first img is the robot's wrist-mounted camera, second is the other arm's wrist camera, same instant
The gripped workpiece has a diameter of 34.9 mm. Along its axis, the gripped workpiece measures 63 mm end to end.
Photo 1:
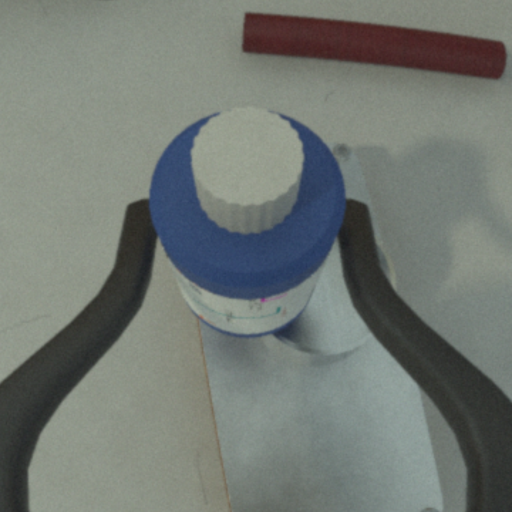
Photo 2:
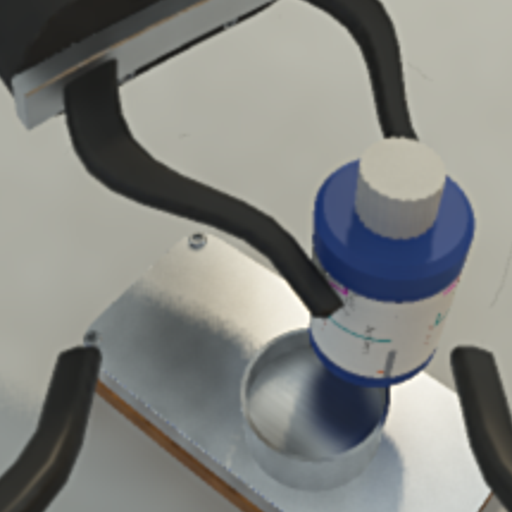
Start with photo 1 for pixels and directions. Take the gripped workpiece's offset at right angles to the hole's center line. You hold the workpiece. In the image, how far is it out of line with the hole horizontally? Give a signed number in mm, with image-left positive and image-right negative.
+19.9 mm
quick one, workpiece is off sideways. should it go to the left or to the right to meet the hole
to the right
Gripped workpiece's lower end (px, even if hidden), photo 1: [247, 272]
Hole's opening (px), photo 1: [323, 280]
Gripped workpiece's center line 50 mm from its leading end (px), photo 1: [247, 190]
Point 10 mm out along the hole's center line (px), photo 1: [328, 269]
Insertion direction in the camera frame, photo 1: [0.00, 0.41, 0.91]
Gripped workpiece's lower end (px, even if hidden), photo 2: [373, 333]
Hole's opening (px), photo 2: [315, 391]
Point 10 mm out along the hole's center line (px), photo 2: [317, 374]
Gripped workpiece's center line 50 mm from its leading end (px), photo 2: [395, 211]
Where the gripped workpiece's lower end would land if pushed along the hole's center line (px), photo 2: [370, 347]
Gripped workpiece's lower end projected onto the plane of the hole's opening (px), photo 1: [247, 280]
